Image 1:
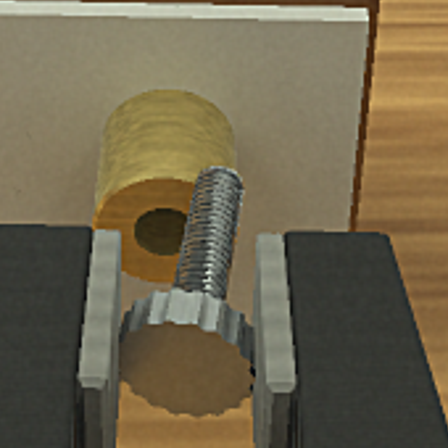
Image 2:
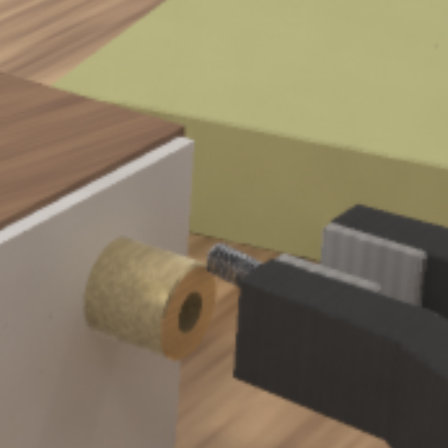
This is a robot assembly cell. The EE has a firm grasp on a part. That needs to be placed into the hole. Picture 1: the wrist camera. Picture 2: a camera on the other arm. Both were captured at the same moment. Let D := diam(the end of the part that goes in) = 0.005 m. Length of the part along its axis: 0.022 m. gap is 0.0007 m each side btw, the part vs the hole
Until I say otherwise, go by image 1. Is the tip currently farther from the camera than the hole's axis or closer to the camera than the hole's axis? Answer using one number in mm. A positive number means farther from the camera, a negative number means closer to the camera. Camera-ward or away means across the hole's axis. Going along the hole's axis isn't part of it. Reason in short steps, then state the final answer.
Image 1: tip at (220, 183), hole at (165, 232)
Image 2: tip at (215, 257), hole at (190, 312)
Let g be the gap along the axis, d the offset away from image 1's camera, and s the offset to the right in image 1
s ≈ 5.6 mm
In image 1 it looks -4.8 mm out along the axis: 0.69 g + 0.72 d - 0.02 s = -4.8
In image 2 it looks -8.8 mm across the axis (down is positive): 0.86 d - 0.51 s = -8.8
Solving: g = 0.4 mm, d = -6.9 mm
So: -6.9
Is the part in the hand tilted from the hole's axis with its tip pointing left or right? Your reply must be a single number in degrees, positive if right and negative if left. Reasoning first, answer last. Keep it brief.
Tip at (220, 183)
20 mm back along its center line: (187, 353)
If it were straight, that would be at (224, 346)
The difference has a component of 37.4 px left
At about 11.86 px/mm, that's 37.4 / 11.86 = 3.2 mm
Its back end leans asin(3.2 / 20) = 9° that way, so its tip points right
So: 9
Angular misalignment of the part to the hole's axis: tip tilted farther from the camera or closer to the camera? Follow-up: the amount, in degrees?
closer, 3 deg
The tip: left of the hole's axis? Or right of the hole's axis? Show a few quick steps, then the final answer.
Tip at (220, 183), hole at (165, 232)
Gap along the axis ≈ 0.5 mm
Pushed straight in, it lands at (220, 179)
Its miss has a component of 55.0 px right
Scale that way ≈ 9.9 px/mm
Offset = 55.0 / 9.9 = 5.6 mm
So: right
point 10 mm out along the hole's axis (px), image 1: (162, 308)
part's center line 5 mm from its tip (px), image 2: (241, 270)
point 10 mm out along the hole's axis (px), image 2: (248, 332)
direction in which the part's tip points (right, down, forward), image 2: [-0.69, -0.30, 0.66]
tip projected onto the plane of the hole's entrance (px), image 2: (212, 256)
